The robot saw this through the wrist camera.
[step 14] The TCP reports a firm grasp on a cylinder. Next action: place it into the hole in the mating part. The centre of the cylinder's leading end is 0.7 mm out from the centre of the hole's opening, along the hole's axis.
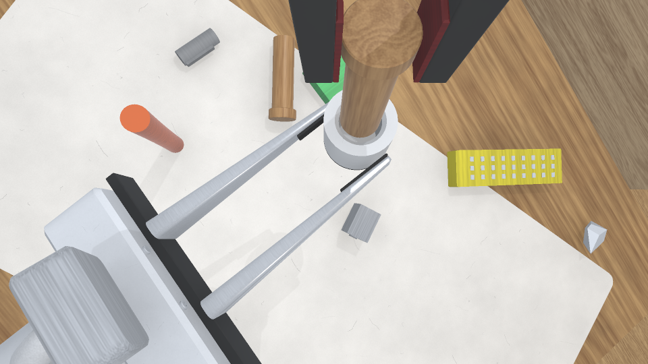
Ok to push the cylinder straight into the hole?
Yes. It's lined up and straight, so slide it straight in.
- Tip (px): [359, 118]
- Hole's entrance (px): [360, 120]
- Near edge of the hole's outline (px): [355, 140]
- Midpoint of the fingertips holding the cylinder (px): [375, 55]
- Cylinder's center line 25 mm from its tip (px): [365, 97]
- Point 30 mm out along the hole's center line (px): [367, 94]
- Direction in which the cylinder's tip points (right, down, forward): [0.00, 0.21, 0.98]
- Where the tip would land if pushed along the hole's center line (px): [359, 118]
